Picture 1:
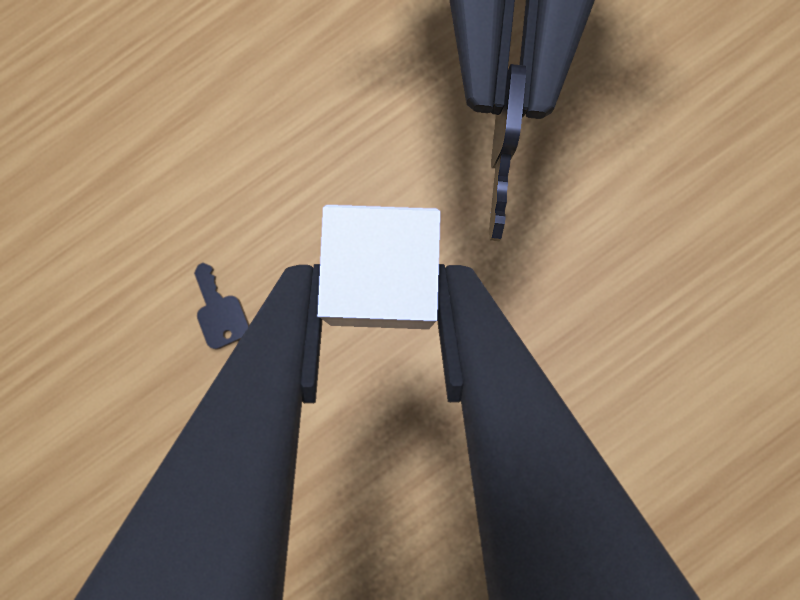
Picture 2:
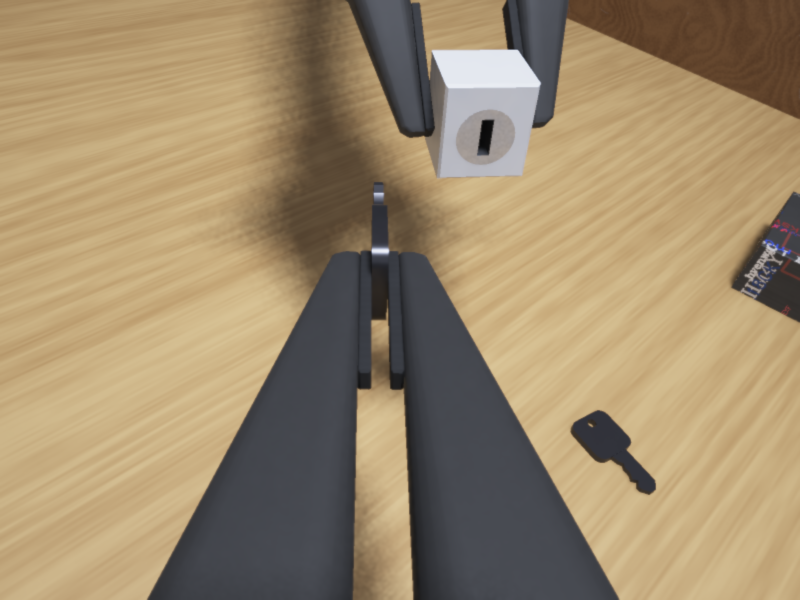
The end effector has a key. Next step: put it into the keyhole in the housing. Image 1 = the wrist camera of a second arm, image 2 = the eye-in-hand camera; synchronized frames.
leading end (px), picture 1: [495, 239]
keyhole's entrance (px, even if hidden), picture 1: [383, 222]
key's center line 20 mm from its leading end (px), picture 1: [503, 159]
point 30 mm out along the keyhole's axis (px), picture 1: [388, 90]
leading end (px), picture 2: [378, 190]
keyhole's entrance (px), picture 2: [485, 137]
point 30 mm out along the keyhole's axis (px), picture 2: [516, 204]
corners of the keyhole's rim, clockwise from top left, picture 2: [481, 119], [494, 119], [488, 155], [476, 155]
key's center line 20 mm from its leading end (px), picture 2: [378, 235]
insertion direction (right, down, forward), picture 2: [-0.10, -0.67, 0.74]
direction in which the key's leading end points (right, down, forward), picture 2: [-0.02, -0.67, 0.75]
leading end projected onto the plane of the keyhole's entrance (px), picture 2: [378, 189]
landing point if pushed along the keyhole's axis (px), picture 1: [495, 240]
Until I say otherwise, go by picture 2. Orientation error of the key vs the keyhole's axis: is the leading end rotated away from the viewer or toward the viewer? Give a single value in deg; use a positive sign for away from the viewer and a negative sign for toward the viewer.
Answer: 2
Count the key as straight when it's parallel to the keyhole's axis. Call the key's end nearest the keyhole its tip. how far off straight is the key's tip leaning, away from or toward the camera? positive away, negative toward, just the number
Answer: +2°
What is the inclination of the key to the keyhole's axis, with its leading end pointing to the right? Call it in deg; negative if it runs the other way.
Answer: 4
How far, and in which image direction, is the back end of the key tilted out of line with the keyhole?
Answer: 4° to the left
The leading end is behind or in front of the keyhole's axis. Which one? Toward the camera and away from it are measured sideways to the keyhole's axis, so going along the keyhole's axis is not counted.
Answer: behind
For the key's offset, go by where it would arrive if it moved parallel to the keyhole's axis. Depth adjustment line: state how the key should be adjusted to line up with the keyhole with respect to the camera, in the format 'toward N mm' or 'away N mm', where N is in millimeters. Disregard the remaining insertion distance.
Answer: toward 4.7 mm
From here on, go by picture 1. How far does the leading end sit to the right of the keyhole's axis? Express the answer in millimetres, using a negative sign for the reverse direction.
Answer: 25.5
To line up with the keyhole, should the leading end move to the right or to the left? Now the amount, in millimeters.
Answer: 25.5 mm left
